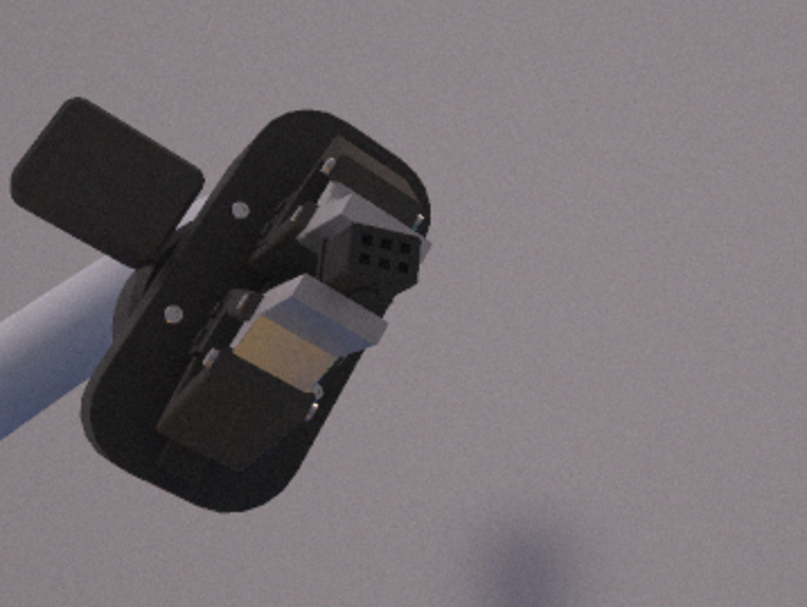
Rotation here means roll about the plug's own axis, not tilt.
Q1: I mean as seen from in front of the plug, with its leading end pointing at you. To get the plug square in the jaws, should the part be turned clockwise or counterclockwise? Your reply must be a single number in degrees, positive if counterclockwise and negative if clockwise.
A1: -21
